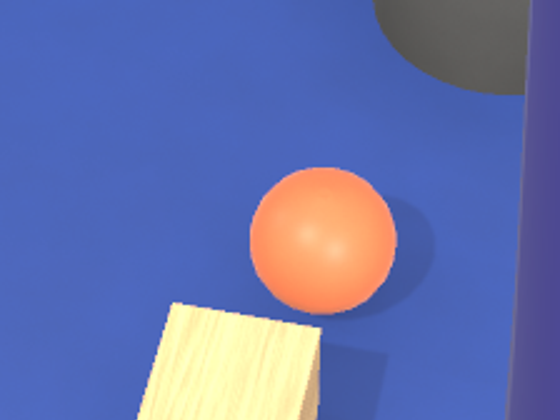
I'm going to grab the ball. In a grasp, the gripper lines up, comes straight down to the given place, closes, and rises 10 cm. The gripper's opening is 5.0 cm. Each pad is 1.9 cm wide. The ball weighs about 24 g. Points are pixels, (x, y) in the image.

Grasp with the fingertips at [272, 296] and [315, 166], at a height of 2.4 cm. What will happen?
It's held firmly, and lifts cleanly.
